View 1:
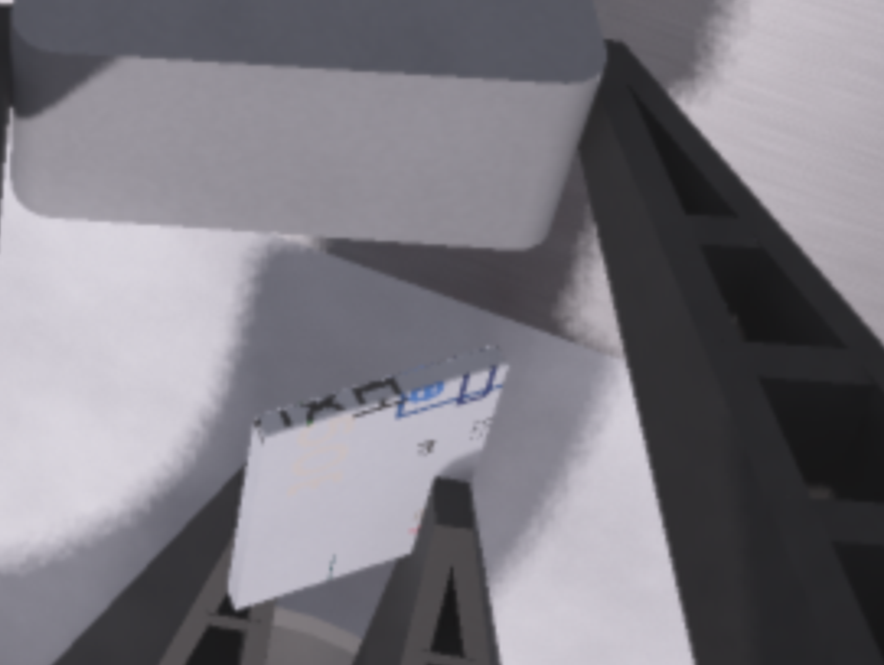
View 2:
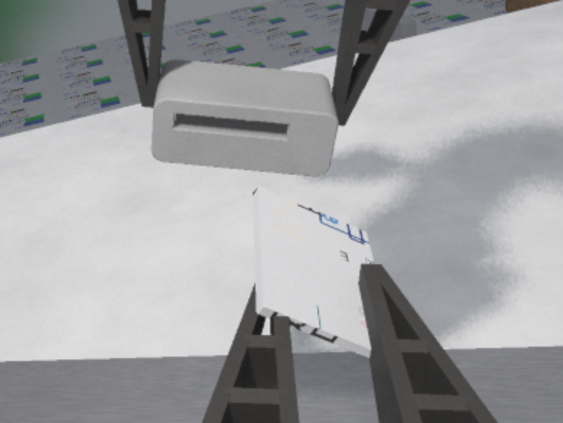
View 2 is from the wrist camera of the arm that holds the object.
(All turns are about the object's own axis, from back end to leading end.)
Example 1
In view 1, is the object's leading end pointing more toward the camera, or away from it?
Toward
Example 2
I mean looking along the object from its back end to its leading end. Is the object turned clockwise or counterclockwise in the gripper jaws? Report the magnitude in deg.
Clockwise, 26.6 degrees
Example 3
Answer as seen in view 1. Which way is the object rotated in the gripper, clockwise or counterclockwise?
Counterclockwise
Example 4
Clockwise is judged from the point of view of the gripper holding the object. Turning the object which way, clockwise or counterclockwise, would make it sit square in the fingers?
Counterclockwise
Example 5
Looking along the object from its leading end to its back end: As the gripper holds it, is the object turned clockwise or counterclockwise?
Counterclockwise
